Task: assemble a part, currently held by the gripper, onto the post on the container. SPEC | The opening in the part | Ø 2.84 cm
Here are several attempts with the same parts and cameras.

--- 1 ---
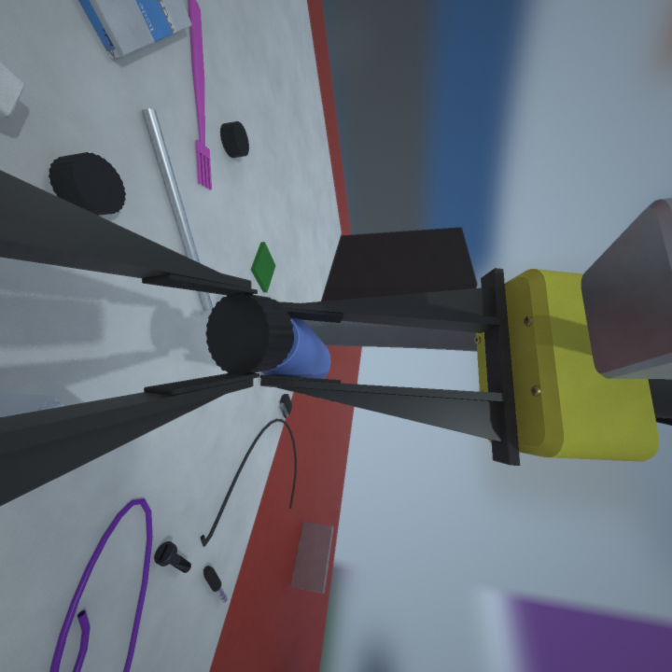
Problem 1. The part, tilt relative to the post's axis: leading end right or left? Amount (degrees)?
Right, 17°
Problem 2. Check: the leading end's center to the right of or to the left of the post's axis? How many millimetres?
0.0 mm
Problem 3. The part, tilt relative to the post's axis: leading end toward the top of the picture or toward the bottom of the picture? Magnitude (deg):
Up, 13°
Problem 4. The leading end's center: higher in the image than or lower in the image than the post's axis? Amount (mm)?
0.0 mm
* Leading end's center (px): x=262, y=333
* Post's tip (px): x=271, y=339
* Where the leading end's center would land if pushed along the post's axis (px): x=271, y=339
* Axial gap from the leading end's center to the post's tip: 11.1 mm

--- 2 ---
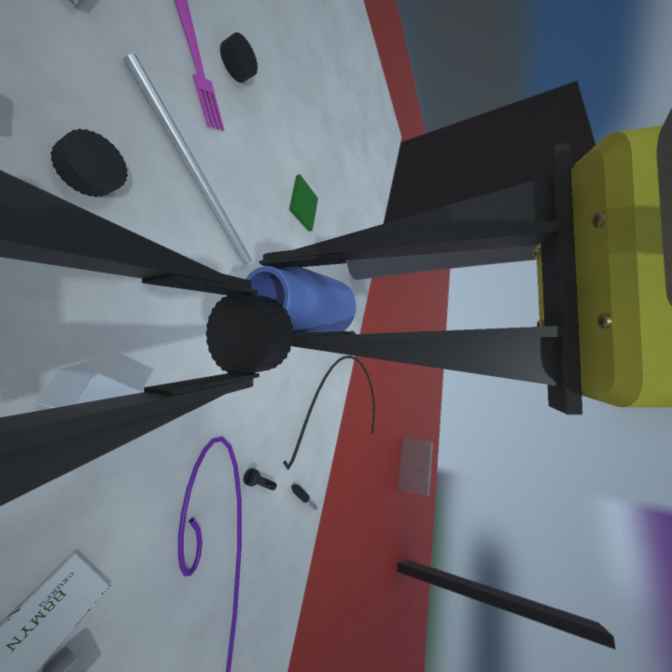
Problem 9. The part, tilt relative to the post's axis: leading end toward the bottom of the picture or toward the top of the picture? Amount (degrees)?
0°
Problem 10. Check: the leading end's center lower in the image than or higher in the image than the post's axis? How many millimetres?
Lower, 16.0 mm
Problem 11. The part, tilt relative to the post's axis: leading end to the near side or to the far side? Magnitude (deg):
0°
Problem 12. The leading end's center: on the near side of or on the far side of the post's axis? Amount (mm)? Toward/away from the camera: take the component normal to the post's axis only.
Near side, 1.4 mm
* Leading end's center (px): x=262, y=333
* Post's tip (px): x=263, y=297
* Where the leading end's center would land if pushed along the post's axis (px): x=263, y=333
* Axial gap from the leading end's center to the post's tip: 0.7 mm

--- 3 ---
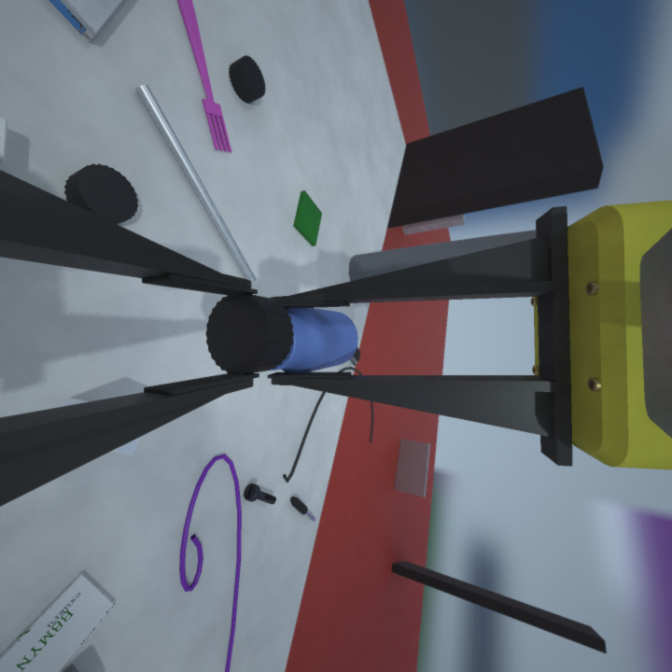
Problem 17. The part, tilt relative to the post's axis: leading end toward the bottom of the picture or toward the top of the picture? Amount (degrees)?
Down, 1°
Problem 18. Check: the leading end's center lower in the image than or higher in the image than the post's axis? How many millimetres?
Higher, 3.2 mm
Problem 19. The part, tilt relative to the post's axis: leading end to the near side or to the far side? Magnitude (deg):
0°
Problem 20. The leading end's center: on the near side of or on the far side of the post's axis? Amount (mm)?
Near side, 0.9 mm
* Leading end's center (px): x=262, y=334
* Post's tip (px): x=269, y=341
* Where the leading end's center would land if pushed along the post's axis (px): x=271, y=334
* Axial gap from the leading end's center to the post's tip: 6.2 mm
